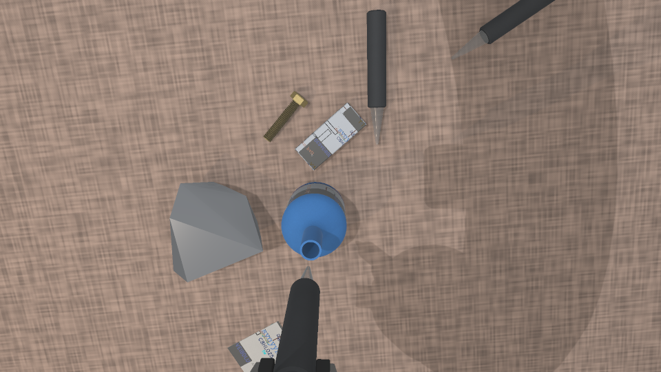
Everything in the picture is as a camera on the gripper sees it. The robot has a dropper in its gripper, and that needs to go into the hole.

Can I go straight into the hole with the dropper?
Yes. It's lined up and straight, so slide it straight in.
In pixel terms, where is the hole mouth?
(310, 250)
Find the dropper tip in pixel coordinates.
(308, 267)
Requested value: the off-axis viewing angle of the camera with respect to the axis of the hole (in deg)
21°
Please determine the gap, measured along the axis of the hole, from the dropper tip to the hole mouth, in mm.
27.6 mm
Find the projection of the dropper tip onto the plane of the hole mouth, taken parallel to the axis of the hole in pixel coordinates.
(310, 250)
